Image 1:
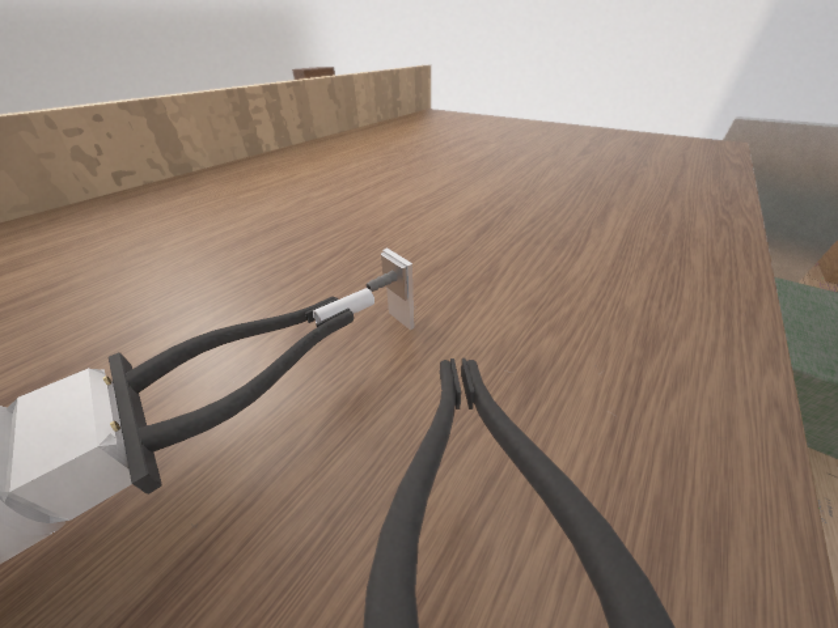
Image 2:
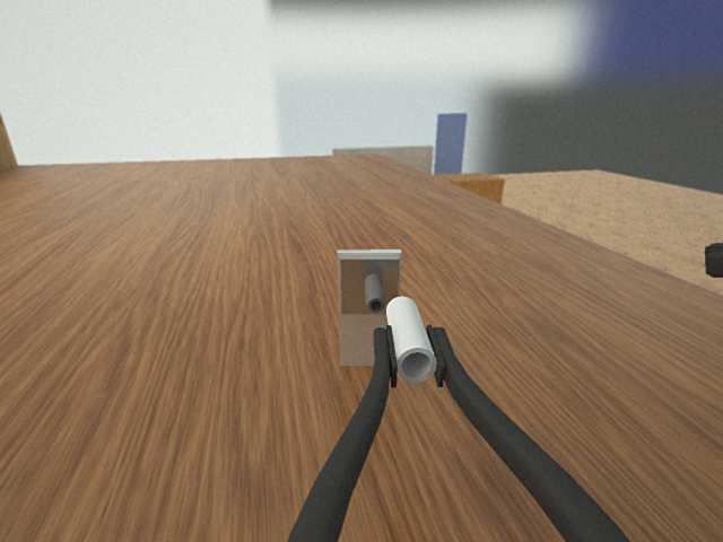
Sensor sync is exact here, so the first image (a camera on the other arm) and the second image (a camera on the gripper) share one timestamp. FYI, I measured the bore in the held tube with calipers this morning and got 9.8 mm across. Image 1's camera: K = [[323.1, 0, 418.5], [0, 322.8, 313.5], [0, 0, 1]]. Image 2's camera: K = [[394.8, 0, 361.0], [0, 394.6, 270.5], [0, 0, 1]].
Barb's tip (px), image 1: (368, 287)
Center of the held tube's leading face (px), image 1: (369, 296)
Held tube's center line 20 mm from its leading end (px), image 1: (346, 307)
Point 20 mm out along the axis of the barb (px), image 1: (346, 298)
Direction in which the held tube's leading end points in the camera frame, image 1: [0.75, -0.40, 0.54]
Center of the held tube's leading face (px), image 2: (401, 310)
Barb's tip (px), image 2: (376, 305)
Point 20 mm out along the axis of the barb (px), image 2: (378, 329)
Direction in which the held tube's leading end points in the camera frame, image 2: [-0.02, -0.34, 0.94]
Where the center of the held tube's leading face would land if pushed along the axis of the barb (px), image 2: (400, 303)
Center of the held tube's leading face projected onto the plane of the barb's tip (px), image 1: (376, 293)

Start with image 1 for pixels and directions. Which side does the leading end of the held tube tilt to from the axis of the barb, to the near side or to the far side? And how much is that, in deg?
2.7 deg to the far side

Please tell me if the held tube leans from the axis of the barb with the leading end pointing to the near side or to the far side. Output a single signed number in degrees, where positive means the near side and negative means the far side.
-2.7

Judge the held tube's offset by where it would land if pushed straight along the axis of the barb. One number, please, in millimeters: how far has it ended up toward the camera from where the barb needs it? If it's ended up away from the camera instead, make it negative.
+8.7 mm

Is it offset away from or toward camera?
Toward

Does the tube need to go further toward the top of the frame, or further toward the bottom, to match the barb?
Further toward the top

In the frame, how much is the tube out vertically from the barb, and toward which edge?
6.1 mm, toward the bottom edge

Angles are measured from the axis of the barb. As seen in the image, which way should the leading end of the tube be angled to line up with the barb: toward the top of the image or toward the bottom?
top

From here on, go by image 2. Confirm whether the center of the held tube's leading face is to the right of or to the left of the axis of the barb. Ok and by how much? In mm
10.6 mm right

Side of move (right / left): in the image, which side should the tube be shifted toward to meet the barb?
Left
